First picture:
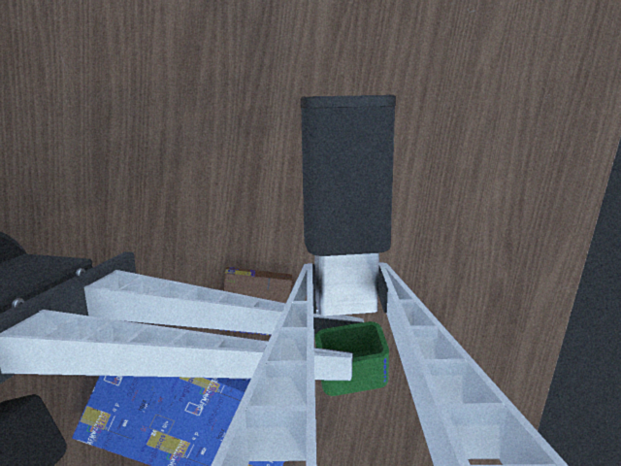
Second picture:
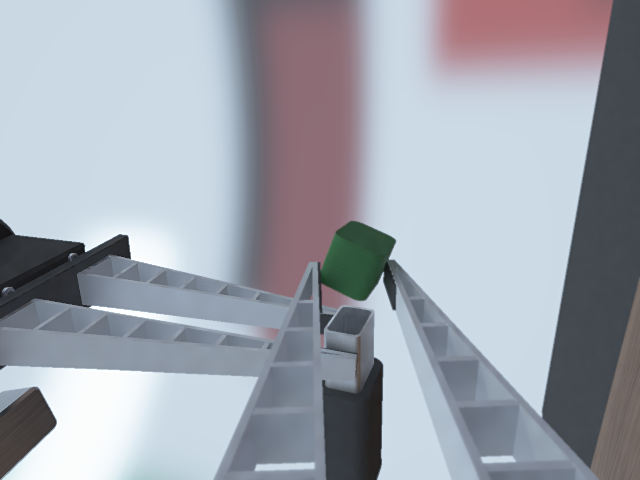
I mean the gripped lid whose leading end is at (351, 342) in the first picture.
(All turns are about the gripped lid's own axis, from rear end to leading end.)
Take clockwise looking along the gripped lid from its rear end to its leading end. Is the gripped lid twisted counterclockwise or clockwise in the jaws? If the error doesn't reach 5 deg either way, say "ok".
clockwise

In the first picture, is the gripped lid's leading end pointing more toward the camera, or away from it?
toward

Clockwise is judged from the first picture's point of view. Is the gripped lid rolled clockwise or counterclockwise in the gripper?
counterclockwise

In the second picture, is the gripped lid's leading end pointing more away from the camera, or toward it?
away
